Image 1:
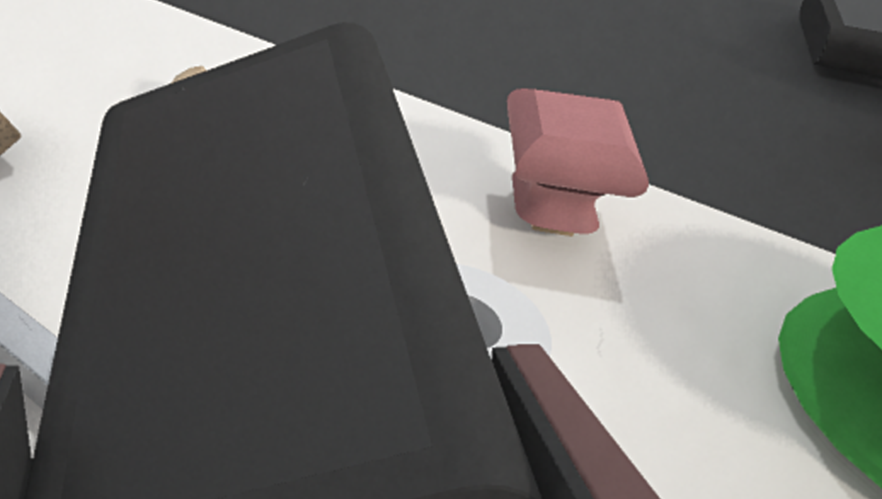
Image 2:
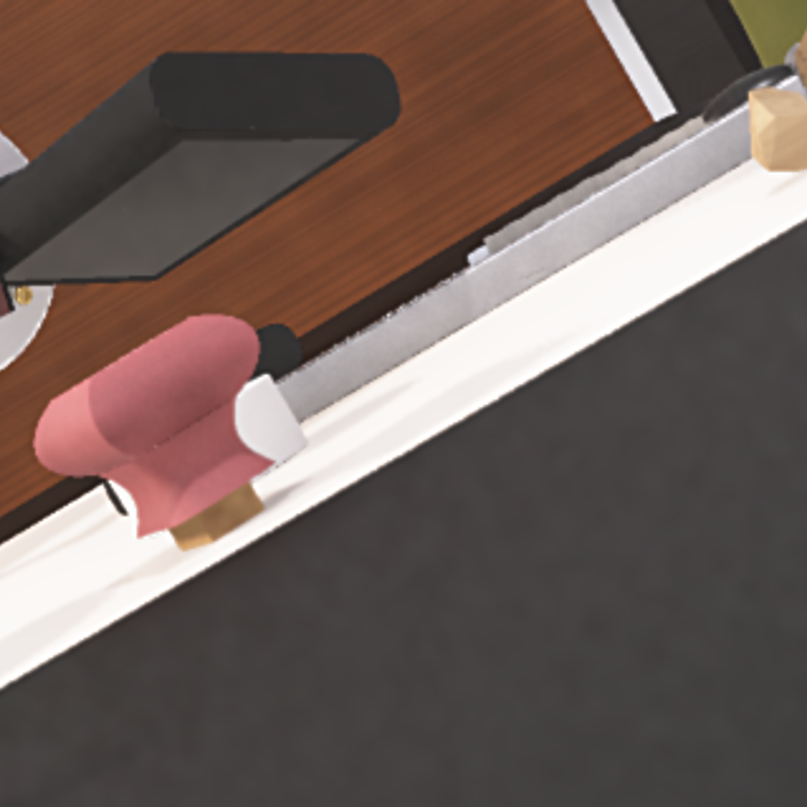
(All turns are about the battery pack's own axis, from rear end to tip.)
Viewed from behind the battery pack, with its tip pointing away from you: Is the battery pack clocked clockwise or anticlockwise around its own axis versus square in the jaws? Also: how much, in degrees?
Anticlockwise, 18.9°
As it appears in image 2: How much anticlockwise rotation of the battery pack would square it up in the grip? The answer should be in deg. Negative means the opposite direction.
+18.9
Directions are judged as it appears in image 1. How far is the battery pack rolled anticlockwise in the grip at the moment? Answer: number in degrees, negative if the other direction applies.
+18.9
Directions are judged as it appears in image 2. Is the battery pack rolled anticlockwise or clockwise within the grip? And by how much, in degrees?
Clockwise, 18.9°
